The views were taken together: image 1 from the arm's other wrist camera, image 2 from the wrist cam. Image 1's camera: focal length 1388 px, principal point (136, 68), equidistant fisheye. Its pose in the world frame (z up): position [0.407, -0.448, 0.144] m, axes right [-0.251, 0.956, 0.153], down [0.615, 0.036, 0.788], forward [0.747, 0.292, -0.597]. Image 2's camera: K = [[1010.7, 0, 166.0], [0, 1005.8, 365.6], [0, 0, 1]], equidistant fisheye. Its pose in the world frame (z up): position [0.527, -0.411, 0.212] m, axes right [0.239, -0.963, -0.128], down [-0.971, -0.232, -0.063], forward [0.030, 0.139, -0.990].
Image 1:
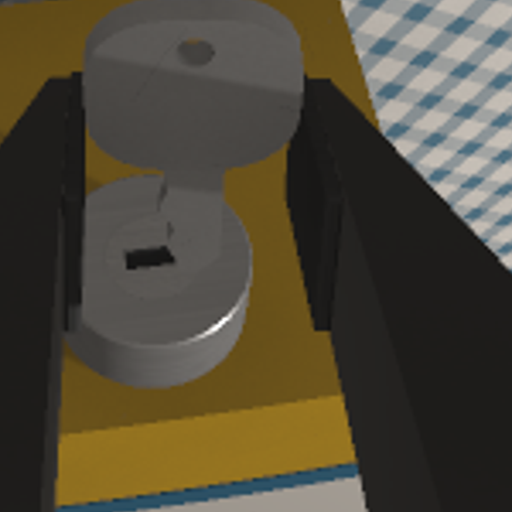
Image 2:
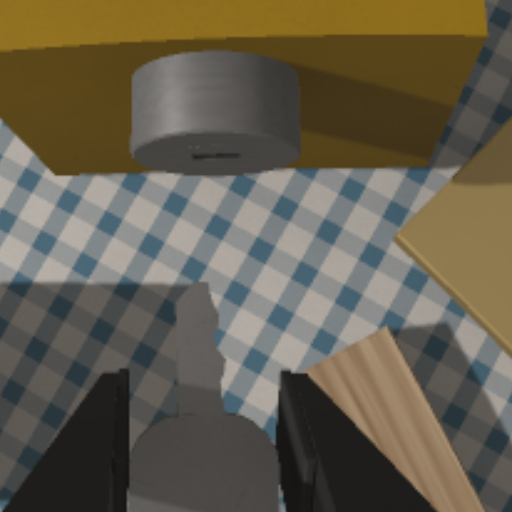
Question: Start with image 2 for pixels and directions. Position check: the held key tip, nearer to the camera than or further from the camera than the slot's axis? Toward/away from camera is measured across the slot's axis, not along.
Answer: nearer
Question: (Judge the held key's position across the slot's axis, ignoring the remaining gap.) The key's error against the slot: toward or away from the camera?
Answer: Toward
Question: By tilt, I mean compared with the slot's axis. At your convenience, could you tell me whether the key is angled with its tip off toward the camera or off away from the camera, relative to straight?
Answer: Toward
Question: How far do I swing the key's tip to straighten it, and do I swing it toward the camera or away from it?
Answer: 7°, away from the camera
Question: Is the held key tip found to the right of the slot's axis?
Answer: no
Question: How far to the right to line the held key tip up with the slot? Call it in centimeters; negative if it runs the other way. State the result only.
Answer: 0.27
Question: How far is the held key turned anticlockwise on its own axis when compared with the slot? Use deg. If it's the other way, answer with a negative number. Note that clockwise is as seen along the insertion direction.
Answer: -8
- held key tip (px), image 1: (188, 263)
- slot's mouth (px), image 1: (152, 257)
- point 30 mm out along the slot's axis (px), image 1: (158, 137)
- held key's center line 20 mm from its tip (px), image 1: (190, 156)
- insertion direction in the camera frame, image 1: [-0.01, 0.61, 0.80]
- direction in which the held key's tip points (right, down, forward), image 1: [0.01, 0.70, 0.72]
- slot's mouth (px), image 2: (215, 156)
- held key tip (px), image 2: (200, 282)
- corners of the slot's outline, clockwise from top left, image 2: (191, 154), (239, 153), (240, 157), (193, 159)
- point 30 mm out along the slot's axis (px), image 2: (217, 333)
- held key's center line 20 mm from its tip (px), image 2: (202, 414)
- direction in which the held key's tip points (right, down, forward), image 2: [-0.02, -1.00, -0.06]
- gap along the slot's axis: 2.36 cm
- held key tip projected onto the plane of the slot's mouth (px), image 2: (199, 131)
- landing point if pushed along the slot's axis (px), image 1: (180, 347)
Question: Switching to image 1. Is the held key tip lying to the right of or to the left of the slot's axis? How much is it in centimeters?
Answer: 0.46 cm right
